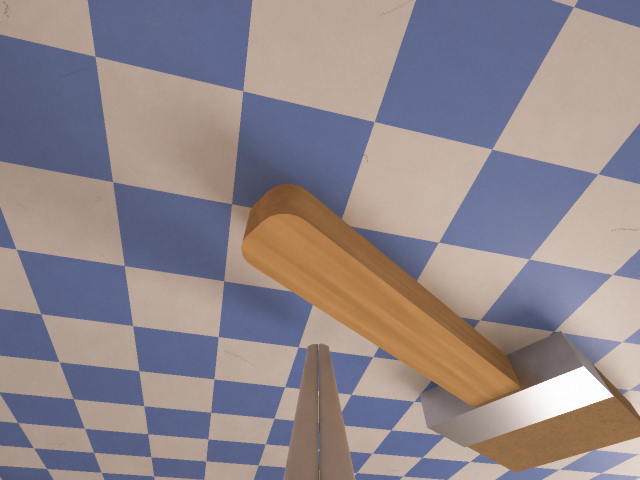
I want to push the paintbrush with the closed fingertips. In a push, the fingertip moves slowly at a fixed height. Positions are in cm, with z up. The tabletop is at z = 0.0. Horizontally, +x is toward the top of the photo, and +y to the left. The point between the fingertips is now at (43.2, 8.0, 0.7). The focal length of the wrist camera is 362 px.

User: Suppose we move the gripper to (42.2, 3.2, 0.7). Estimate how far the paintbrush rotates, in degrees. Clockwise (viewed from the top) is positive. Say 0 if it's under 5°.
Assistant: 11
